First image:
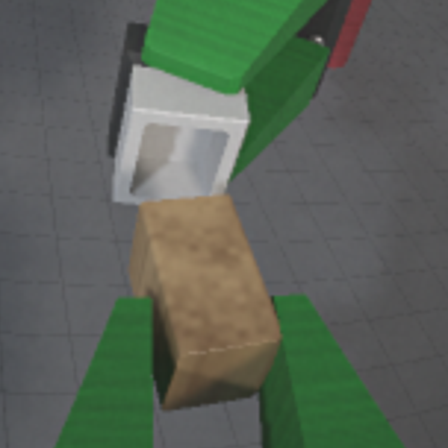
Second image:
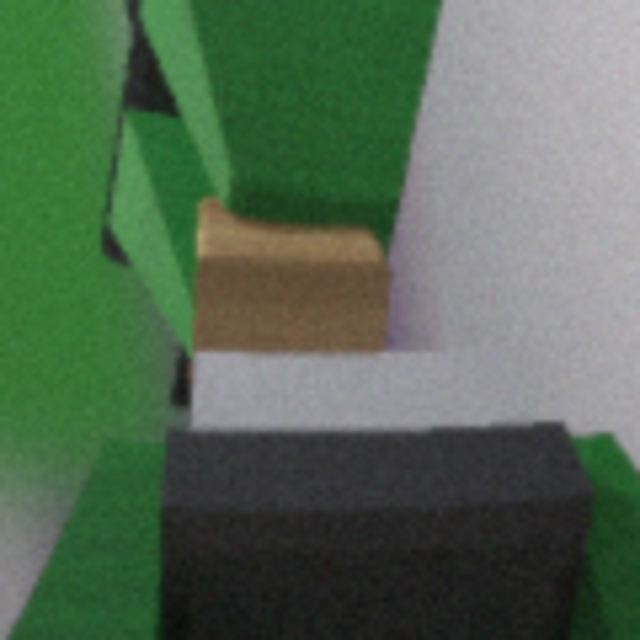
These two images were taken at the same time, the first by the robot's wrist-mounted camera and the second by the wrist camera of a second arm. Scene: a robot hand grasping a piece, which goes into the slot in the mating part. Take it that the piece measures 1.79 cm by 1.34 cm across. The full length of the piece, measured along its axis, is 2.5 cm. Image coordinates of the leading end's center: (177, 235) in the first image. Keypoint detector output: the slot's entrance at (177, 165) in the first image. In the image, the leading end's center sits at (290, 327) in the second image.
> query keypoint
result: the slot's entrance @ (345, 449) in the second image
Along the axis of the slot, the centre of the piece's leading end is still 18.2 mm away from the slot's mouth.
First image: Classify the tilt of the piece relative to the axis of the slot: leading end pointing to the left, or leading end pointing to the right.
left
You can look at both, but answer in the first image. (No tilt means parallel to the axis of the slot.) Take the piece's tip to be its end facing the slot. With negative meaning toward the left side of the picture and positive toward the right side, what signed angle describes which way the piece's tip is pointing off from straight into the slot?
-11°
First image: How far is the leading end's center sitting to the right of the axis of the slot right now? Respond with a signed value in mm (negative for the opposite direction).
-0.5
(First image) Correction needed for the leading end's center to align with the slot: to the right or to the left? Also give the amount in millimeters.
right, 0.5 mm
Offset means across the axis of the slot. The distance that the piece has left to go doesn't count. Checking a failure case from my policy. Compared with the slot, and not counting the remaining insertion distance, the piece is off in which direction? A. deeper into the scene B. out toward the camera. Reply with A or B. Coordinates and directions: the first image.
B
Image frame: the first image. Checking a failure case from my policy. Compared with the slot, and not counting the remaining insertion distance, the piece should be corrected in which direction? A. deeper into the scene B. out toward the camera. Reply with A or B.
A
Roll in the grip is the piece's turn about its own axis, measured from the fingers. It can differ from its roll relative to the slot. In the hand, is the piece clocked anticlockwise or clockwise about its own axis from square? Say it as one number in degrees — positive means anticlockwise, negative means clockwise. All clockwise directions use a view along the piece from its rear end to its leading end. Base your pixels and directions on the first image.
-6
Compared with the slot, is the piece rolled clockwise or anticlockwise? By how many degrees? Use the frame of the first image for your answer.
anticlockwise, 2 deg
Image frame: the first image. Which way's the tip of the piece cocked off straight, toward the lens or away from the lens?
Toward
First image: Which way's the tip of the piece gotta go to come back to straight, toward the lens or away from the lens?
Away
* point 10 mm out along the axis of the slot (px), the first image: (179, 210)
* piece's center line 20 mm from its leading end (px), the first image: (212, 349)
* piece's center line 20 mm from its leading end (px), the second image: (279, 269)
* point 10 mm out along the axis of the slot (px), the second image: (337, 385)
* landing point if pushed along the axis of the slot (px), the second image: (298, 437)
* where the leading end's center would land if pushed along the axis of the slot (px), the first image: (174, 149)
